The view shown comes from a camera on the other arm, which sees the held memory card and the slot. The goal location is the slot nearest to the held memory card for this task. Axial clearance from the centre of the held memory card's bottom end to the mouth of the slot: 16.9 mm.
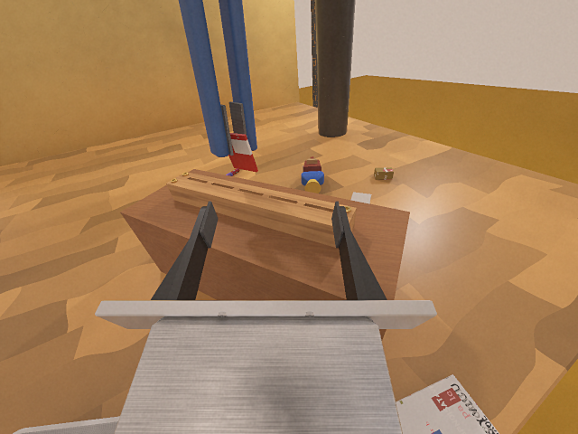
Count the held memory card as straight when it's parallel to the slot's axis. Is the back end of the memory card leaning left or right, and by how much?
Left, 7.5°

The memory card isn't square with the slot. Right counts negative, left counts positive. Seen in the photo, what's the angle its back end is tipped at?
7.5°

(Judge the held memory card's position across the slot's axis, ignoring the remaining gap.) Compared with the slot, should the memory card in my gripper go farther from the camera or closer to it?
It should go closer to the camera.

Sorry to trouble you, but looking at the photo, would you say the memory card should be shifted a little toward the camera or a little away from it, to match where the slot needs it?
toward

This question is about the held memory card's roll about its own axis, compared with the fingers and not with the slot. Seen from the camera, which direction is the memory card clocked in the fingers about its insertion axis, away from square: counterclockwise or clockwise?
counterclockwise

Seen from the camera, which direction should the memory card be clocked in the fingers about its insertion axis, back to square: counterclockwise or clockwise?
clockwise

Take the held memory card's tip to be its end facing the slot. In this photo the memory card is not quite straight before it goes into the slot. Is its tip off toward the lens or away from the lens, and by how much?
Away from the lens, 8.2°

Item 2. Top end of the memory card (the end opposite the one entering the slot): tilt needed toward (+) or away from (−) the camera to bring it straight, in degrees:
-8.2°

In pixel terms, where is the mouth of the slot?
(250, 192)

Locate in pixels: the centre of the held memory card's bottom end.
(245, 169)

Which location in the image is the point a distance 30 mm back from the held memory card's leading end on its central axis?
(232, 136)

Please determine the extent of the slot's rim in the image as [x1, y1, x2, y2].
[237, 188, 263, 195]

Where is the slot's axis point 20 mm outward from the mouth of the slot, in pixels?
(245, 170)

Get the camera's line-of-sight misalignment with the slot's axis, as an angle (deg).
59.6 degrees

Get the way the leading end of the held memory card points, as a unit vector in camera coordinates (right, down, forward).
[0.18, 0.66, 0.73]

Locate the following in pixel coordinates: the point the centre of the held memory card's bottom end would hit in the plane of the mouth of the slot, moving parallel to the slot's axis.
(249, 187)
